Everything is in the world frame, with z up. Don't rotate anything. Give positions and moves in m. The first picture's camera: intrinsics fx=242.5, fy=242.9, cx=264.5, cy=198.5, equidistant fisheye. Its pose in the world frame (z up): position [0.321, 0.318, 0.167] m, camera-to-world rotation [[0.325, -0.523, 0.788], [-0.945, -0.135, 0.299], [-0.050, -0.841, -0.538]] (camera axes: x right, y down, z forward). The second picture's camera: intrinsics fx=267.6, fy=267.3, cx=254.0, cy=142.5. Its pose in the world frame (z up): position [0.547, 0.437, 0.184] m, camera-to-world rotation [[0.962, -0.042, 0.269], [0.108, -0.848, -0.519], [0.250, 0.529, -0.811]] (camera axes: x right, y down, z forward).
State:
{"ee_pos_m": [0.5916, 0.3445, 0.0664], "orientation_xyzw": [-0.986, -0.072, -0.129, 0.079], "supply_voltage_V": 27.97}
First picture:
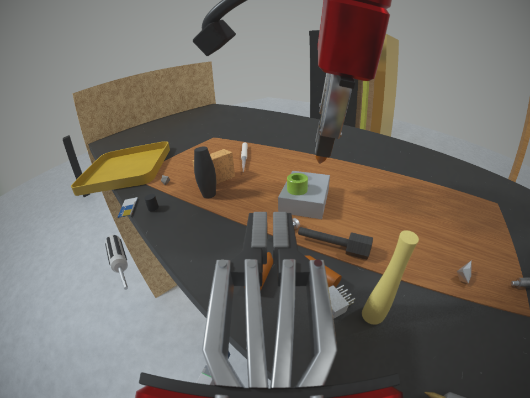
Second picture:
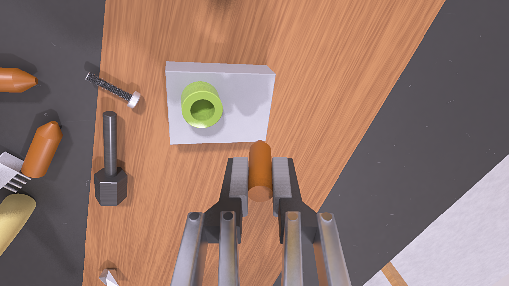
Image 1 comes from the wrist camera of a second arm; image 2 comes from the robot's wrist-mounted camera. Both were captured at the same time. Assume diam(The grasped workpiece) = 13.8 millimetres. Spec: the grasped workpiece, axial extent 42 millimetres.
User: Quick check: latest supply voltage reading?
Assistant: 27.97 V
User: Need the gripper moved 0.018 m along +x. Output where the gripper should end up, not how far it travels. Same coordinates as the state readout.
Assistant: [0.6096, 0.3445, 0.0664]
